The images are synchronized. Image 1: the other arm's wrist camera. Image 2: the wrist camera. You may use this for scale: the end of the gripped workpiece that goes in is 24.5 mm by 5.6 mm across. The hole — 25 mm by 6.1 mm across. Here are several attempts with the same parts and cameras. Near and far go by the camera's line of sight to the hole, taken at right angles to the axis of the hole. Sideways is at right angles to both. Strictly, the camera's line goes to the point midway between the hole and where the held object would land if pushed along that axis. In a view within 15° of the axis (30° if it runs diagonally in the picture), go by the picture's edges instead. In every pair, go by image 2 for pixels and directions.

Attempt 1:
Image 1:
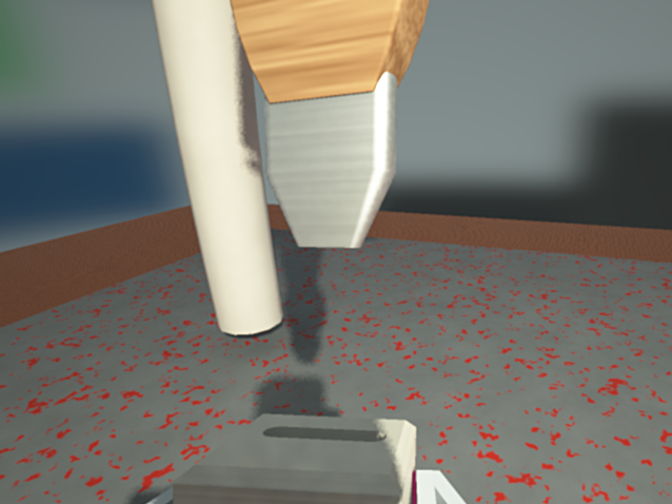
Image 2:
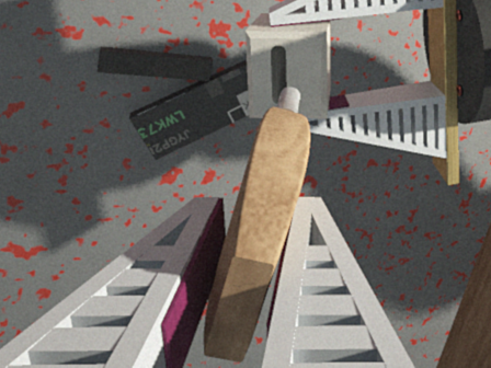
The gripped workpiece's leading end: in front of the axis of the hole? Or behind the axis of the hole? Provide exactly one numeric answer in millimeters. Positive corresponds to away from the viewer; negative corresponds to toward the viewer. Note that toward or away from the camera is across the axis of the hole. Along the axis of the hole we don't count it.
-5.1
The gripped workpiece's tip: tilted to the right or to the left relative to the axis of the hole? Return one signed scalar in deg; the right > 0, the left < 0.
-2
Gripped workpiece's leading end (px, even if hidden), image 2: (285, 107)

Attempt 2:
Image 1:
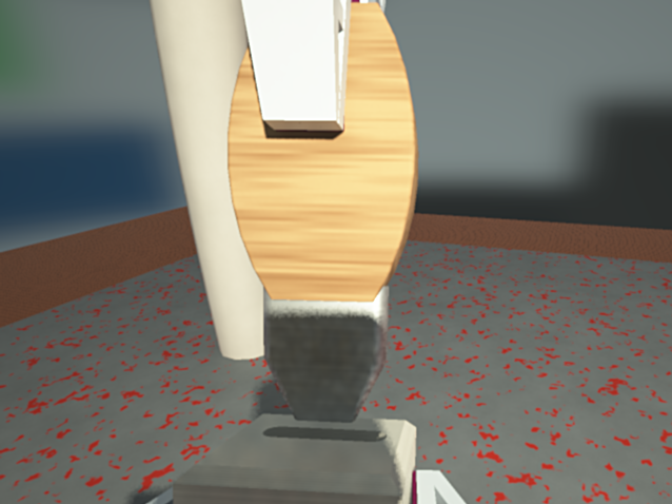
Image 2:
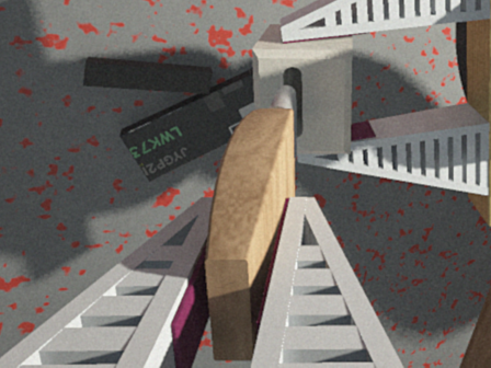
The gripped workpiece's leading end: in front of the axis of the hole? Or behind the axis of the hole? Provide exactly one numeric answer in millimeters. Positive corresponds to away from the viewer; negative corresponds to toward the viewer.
0.0
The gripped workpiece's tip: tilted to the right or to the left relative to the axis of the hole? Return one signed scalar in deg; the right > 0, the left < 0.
0
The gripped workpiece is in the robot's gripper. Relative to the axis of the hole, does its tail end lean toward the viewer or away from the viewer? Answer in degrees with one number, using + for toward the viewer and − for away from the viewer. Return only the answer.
0
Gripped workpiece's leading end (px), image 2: (291, 107)

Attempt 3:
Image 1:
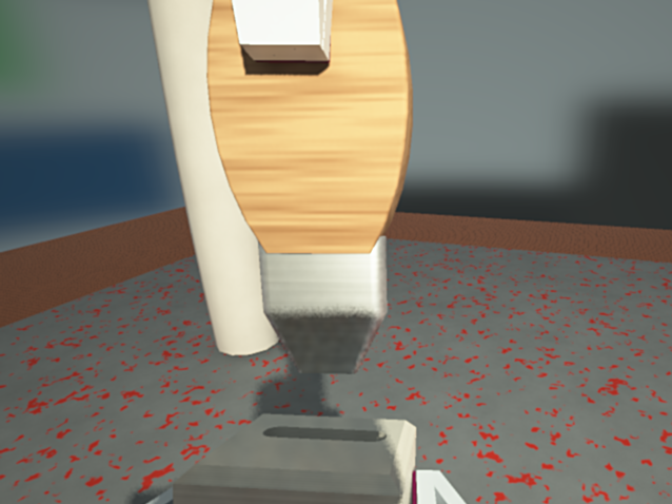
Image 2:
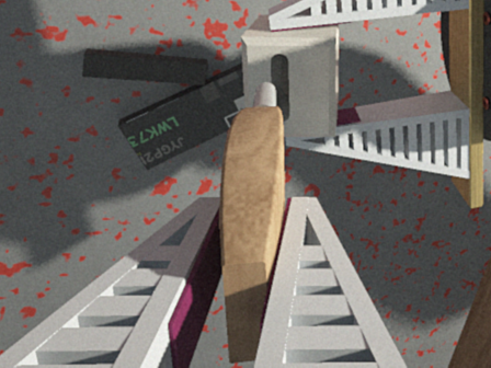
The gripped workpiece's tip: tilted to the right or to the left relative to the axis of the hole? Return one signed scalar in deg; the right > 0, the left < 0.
-7
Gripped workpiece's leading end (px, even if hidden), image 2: (268, 103)

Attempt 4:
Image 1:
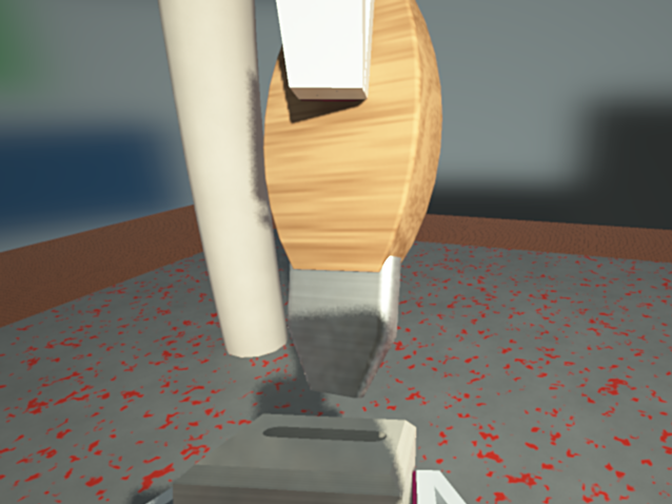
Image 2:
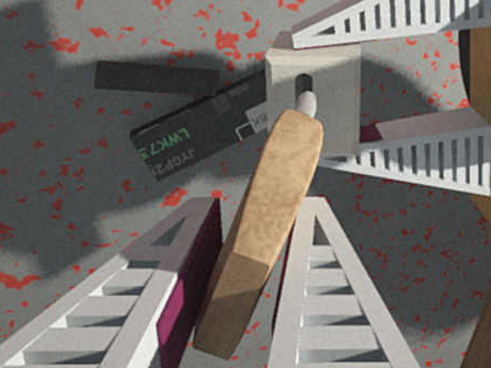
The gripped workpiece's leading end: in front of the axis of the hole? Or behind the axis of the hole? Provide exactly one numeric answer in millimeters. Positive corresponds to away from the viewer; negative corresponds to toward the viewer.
-2.4
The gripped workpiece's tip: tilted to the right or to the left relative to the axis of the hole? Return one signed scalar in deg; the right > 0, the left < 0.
3
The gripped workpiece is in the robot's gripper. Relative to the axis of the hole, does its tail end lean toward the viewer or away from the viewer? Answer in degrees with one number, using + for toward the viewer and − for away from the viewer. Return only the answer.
1
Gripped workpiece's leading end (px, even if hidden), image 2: (302, 112)

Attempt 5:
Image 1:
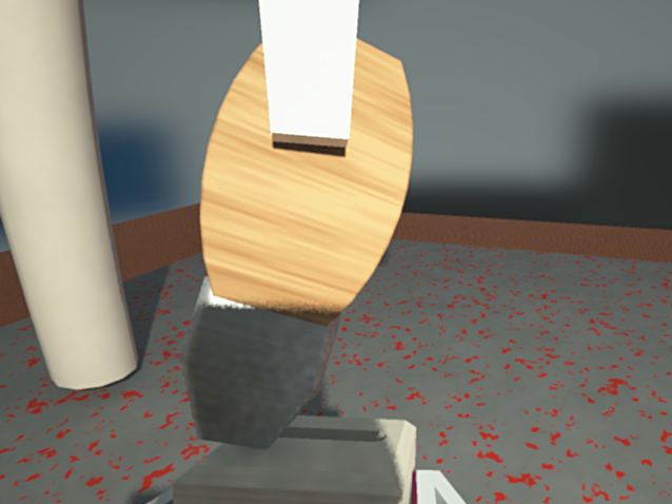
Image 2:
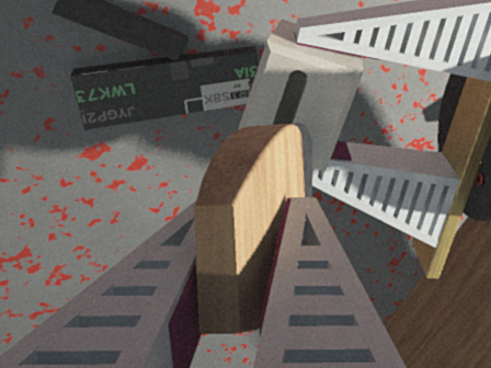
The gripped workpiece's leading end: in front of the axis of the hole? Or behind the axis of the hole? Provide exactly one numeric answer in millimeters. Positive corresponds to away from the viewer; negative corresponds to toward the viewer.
14.4
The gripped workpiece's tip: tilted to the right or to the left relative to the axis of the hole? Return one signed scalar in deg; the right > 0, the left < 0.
9
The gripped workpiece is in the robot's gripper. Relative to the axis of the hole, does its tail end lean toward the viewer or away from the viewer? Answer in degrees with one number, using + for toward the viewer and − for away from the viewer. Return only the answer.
14
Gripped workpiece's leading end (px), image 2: (308, 154)
